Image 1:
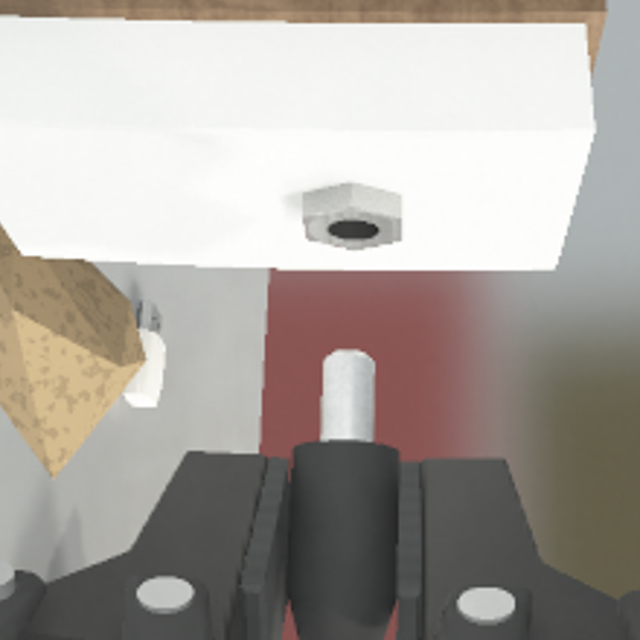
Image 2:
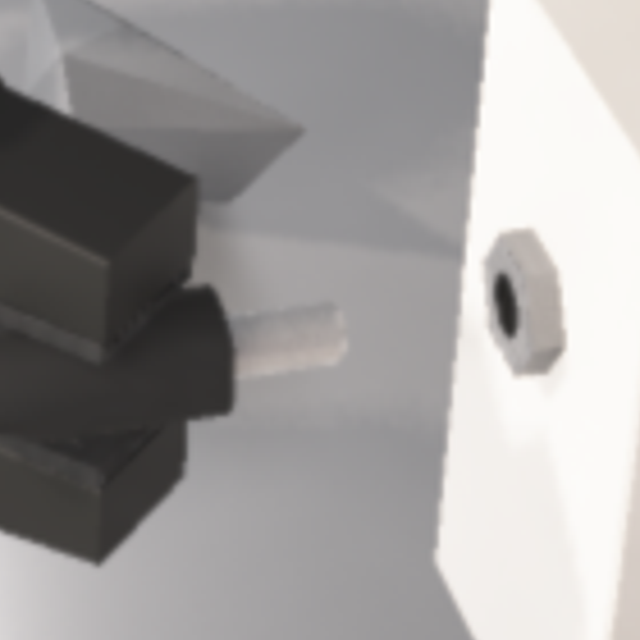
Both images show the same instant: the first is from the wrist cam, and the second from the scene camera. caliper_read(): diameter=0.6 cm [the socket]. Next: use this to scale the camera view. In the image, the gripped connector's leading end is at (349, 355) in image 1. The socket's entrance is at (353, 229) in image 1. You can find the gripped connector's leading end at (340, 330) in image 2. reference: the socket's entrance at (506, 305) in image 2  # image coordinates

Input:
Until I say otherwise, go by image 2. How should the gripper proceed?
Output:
It's lined up and straight, so push it straight in.
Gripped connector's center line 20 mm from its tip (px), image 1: (343, 534)
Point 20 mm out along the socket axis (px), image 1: (348, 398)
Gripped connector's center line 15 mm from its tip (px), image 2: (171, 356)
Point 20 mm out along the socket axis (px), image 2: (284, 338)
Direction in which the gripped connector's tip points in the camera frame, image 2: [0.97, -0.13, 0.19]
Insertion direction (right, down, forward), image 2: [0.97, -0.13, 0.19]
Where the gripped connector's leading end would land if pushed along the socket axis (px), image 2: (506, 305)
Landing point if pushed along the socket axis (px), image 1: (353, 230)
